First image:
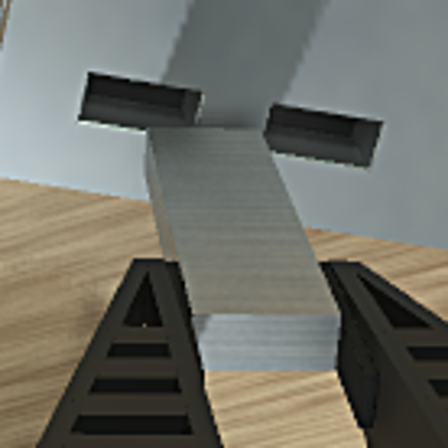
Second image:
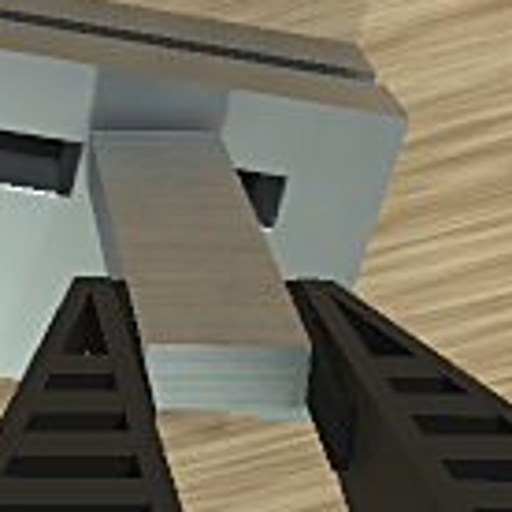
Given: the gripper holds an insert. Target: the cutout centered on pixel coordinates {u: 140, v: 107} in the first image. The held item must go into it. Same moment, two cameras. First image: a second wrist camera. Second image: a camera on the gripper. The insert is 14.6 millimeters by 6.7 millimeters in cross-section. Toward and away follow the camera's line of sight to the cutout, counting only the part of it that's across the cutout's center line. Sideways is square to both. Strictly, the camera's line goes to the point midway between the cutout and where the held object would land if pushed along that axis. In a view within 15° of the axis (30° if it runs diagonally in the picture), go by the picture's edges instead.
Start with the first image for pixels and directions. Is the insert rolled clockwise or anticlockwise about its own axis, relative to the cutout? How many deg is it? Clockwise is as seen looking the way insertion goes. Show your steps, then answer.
Across its tip, its midline runs from (145, 150) to (258, 151)
Matched to the cutout, that would run from (146, 141) to (256, 160)
So it's rolled about 10° anticlockwise
Answer: anticlockwise, 10 degrees

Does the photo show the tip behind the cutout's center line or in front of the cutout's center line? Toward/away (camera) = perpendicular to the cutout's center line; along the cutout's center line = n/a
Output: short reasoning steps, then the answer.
The first image: tip at (201, 150), cutout at (140, 107)
The second image: tip at (152, 156), cutout at (216, 193)
Let g be the gap along the axis, d the offset away from the first image's camera, and s the offset to the right in the first image
s ≈ 6.0 mm
In the first image it looks 6.9 mm out along the axis: 0.53 g + 0.85 d - 0.03 s = 6.9
In the second image it looks -5.8 mm out along the axis: 0.61 g - 0.79 d - 0.08 s = -5.8
Solving: g = 1.1 mm, d = 7.6 mm
Answer: behind

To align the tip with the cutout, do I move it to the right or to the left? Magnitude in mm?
left, 6.0 mm

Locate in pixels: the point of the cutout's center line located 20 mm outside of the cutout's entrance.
(165, 206)

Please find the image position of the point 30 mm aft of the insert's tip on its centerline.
(258, 325)

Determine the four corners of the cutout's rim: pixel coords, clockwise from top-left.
(90, 73), (203, 92), (190, 139), (78, 121)

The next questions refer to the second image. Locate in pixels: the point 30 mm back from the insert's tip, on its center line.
(217, 357)

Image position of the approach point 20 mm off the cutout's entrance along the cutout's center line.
(265, 319)

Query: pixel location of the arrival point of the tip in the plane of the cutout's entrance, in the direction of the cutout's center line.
(150, 150)

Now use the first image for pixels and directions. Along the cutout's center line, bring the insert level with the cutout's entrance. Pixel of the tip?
(200, 145)

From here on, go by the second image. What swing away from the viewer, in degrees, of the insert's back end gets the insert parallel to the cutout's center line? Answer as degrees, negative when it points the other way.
0

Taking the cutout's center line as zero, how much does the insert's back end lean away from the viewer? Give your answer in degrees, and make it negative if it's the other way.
0
